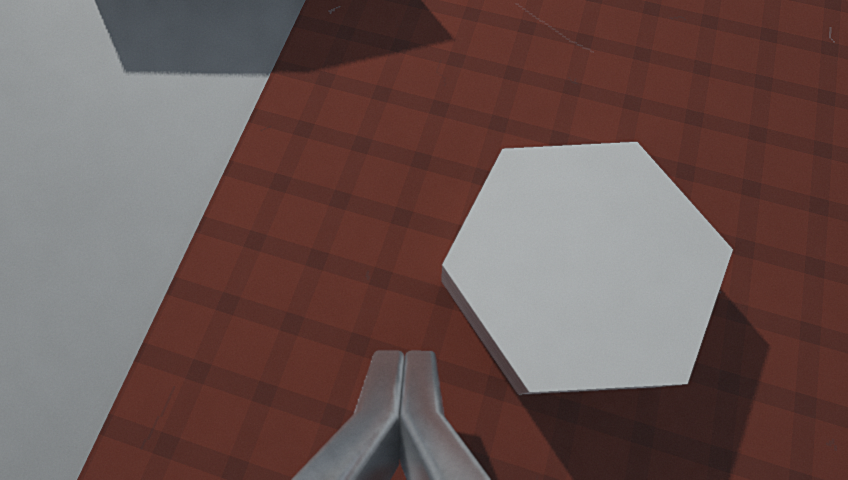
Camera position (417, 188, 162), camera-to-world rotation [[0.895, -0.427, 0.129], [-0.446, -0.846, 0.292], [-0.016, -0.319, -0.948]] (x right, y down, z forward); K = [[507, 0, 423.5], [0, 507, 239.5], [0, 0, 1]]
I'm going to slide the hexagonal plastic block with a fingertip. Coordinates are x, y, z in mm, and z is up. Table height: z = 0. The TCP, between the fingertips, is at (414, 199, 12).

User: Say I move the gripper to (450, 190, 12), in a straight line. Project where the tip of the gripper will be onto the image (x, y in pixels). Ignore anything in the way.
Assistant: (528, 348)

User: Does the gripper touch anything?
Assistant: Yes.

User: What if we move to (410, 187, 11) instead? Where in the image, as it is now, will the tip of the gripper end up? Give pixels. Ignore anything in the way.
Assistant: (411, 422)

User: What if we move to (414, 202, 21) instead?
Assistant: (398, 365)
